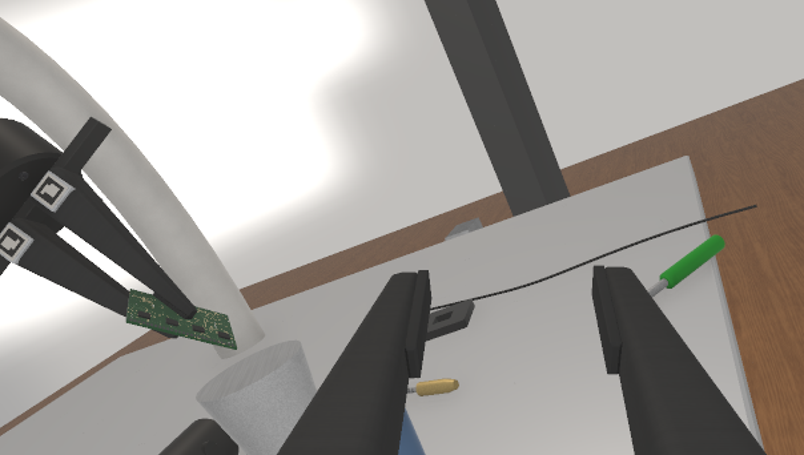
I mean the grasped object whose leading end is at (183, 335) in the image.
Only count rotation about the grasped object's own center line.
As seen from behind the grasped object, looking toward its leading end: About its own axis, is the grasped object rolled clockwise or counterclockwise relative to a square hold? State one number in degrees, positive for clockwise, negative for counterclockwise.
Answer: 15
